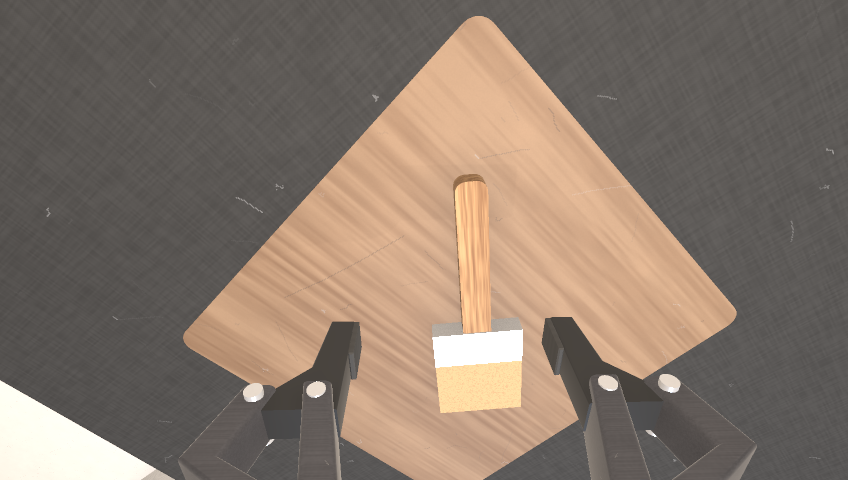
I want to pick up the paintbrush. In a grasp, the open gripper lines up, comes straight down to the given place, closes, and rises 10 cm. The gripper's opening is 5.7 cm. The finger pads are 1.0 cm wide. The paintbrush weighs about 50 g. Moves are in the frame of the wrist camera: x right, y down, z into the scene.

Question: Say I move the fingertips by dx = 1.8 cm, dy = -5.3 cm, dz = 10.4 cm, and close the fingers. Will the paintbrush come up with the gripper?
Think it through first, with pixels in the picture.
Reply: Open fingertips: [420, 198] and [521, 196]
Their height above the table: 0.5 cm
Way in: clear.
The fingers overlap it by 0.7 cm from their tips.
Width at the pads: 1.8 cm
Once gripped, the pads press on it head-on.
Weight: about 50 g
Center of mass: [476, 332], 9.5 cm horizontally from the middle of where it's gripped
The pads can hold that.
Answer: Yes

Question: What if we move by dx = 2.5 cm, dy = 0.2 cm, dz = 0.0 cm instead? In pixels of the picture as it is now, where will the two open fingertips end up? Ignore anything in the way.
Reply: [440, 340] and [622, 336]

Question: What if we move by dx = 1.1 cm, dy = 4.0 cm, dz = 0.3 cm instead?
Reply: [397, 457] and [575, 453]
